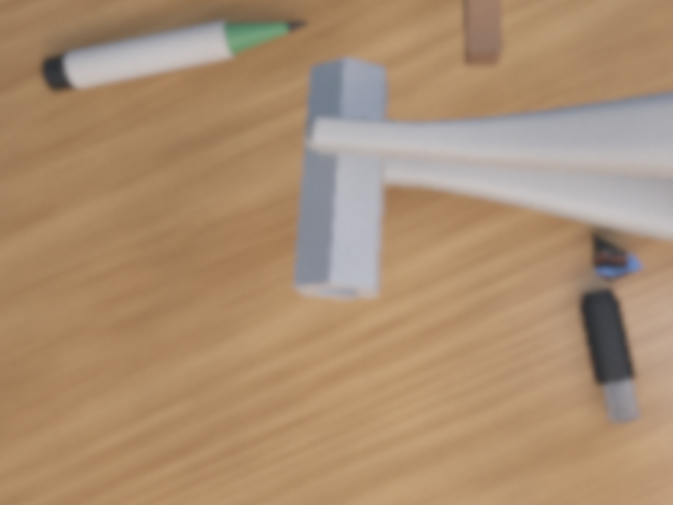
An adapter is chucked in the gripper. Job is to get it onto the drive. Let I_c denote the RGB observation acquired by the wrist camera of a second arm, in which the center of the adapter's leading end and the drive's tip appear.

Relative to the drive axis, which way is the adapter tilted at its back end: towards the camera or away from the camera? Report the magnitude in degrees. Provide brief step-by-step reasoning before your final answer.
Leading end at (350, 75)
30 mm back along its center line: (340, 239)
If it were straight, that would be at (342, 238)
The difference has a component of 0.4 px away from the camera
At about 1.56 px/mm, that's 0.4 / 1.56 = 0.3 mm
Its back end leans asin(0.3 / 30) = 1° that way, so its leading end points towards the camera
So: away, 1 degree
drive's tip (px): (482, 59)
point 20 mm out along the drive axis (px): (484, 166)
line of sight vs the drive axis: 63 degrees
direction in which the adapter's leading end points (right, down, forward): [0.03, -0.95, 0.31]
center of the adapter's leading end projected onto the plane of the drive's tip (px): (350, 62)
